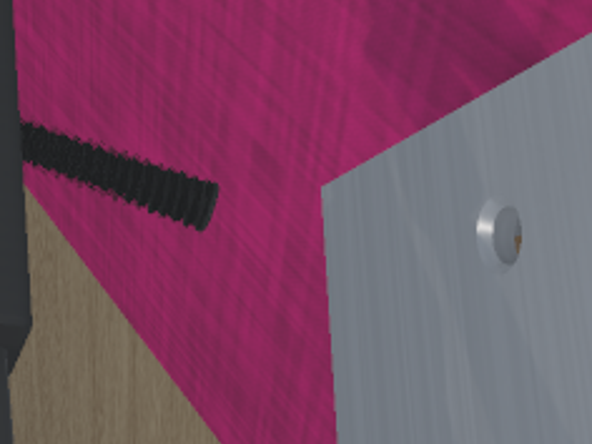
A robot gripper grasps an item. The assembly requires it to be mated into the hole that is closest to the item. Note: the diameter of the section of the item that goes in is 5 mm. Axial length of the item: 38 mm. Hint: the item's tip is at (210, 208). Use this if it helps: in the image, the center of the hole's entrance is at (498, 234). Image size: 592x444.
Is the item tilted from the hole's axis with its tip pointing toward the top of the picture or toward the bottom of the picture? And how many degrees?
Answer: Down, 14.4°

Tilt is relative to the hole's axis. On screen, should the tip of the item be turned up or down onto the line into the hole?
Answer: up

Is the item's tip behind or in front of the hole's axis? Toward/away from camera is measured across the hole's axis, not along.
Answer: In front

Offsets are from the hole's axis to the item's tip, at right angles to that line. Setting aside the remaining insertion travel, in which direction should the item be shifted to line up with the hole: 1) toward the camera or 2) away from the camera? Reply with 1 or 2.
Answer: 2

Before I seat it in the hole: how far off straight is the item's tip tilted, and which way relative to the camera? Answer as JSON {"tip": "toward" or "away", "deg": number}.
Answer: {"tip": "toward", "deg": 11.2}

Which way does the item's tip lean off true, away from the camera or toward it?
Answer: Toward
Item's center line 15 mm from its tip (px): (55, 152)
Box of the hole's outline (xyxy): [482, 205, 515, 263]
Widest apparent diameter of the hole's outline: 58 px
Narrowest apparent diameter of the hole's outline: 33 px
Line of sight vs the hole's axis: 58.9°
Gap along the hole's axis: 30 mm
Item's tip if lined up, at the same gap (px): (198, 205)
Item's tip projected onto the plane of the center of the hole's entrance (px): (518, 238)
